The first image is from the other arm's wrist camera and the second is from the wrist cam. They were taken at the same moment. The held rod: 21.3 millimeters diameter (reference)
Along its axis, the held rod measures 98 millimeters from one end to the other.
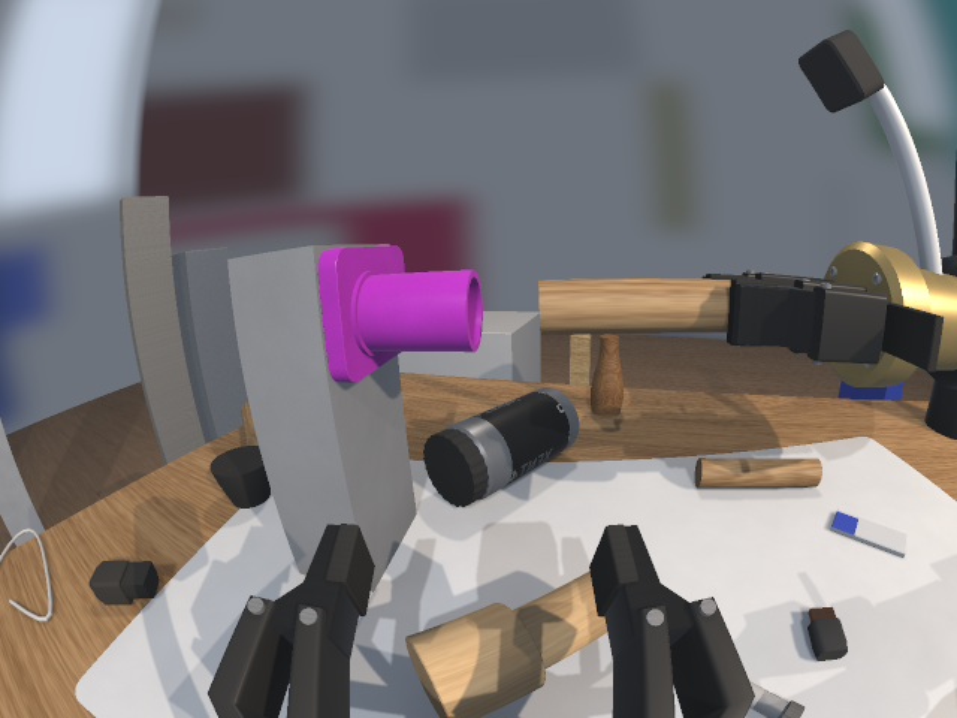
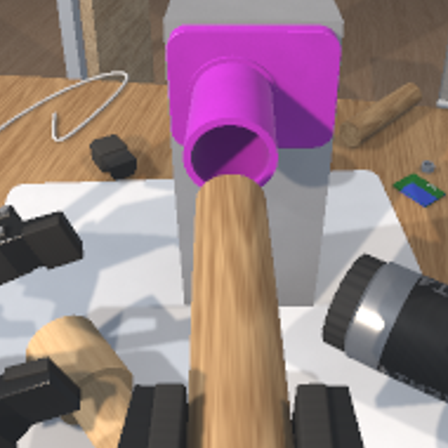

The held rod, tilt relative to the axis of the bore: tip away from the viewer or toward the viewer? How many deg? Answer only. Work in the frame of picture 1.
2° toward
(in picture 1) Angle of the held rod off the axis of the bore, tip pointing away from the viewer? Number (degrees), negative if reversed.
-2
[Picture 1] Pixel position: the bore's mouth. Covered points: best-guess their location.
(475, 310)
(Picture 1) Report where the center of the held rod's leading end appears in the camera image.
(539, 307)
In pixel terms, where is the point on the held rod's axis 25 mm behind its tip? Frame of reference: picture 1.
(603, 306)
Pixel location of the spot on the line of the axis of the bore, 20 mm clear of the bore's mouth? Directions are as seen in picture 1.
(526, 310)
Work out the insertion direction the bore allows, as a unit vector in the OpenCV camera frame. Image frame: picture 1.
[-0.98, -0.01, 0.19]
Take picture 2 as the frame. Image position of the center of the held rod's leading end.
(230, 203)
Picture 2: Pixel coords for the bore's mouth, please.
(230, 159)
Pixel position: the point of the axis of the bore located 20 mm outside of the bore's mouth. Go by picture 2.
(229, 195)
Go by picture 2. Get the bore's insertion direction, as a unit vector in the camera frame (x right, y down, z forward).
[0.01, -0.53, 0.85]
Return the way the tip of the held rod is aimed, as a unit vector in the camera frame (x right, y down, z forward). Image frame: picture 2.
[-0.03, -0.52, 0.86]
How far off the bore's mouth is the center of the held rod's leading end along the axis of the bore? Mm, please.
25 mm
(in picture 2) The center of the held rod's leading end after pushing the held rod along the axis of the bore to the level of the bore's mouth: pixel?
(232, 156)
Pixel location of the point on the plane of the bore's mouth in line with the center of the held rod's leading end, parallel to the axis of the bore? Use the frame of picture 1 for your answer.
(475, 308)
